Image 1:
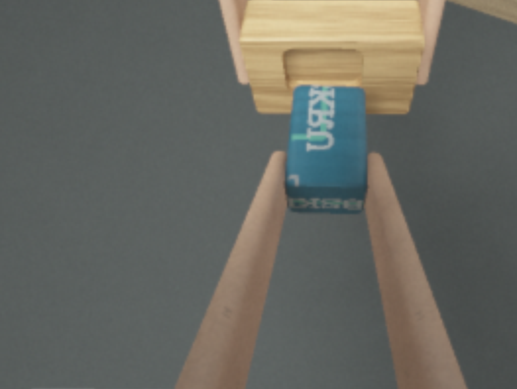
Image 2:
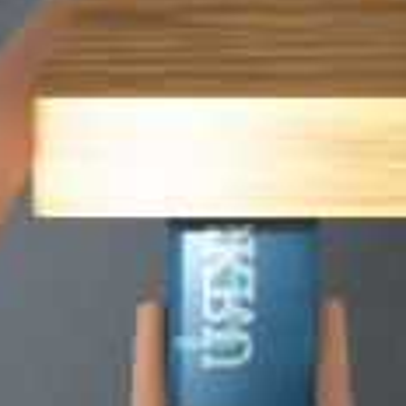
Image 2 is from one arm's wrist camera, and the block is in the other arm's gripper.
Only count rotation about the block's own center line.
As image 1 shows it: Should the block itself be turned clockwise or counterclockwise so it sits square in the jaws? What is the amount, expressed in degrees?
0 degrees
